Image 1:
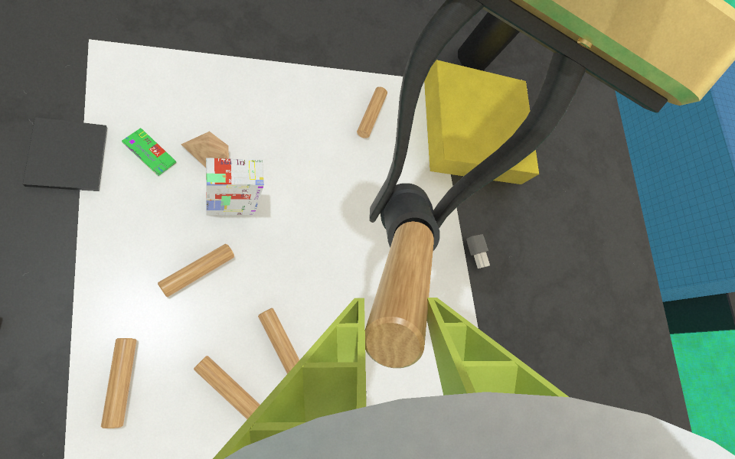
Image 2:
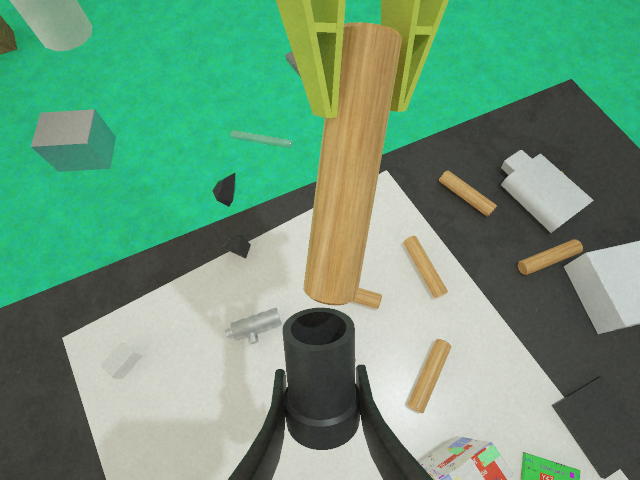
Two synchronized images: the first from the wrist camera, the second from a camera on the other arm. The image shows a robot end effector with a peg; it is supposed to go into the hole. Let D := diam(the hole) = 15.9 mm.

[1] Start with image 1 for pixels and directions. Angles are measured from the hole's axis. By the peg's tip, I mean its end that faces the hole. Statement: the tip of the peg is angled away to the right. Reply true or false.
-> true
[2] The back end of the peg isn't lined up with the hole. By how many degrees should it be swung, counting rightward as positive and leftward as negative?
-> +11°
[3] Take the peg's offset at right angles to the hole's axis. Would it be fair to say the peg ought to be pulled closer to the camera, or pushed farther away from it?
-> pushed
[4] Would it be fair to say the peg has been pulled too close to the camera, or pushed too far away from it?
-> pulled
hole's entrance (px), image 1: [413, 236]
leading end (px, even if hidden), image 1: [413, 239]
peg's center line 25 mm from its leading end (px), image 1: [407, 270]
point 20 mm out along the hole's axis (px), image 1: [420, 258]
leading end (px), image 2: [329, 294]
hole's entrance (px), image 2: [318, 327]
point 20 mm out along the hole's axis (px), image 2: [315, 264]
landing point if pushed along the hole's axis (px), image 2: [331, 333]
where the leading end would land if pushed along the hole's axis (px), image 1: [410, 226]
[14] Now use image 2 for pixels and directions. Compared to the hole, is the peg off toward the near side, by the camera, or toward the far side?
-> Toward the near side, 2.9 mm.
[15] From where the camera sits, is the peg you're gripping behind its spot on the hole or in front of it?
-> In front
